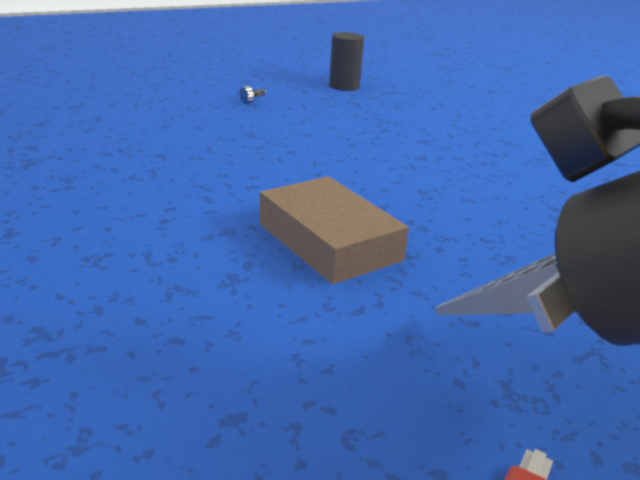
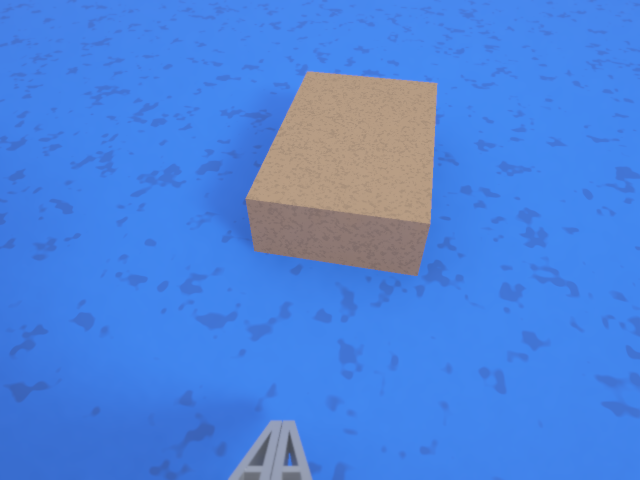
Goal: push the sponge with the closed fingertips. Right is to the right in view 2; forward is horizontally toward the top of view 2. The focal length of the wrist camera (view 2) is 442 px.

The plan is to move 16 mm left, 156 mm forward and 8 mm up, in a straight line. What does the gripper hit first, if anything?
The sponge
